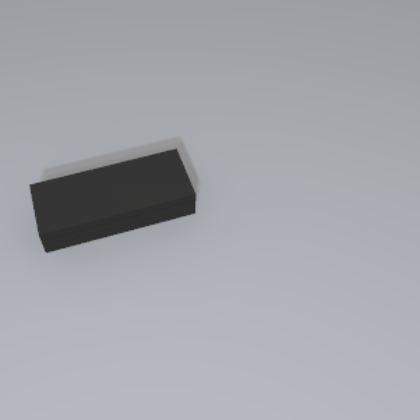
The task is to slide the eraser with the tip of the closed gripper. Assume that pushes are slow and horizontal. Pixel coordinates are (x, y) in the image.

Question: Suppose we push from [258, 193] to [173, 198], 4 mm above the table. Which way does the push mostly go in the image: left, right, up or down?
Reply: left

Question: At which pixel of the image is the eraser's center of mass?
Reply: [113, 199]

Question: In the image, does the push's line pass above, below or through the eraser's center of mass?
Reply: Through it

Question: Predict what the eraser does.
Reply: It slides along with almost no turn.
